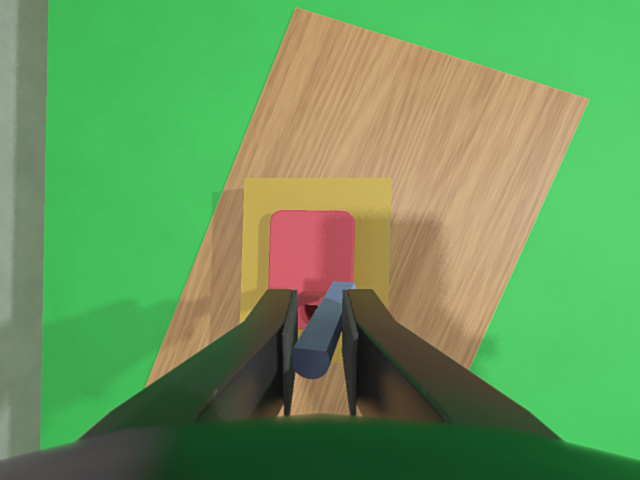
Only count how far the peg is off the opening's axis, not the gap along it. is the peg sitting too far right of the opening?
yes
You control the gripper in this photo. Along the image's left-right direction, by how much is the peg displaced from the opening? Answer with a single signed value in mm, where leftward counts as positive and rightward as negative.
-18.0 mm
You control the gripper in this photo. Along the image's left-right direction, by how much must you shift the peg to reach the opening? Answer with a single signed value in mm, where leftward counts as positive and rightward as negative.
+18.0 mm
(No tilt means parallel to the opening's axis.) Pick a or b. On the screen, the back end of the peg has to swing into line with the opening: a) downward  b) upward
b
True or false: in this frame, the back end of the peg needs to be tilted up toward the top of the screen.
True
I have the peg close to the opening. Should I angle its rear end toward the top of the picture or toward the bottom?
Top
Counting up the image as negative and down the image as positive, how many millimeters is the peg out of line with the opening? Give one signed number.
-14.9 mm
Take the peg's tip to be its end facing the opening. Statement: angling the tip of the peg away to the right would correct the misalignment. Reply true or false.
false
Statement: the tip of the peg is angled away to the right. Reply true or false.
true
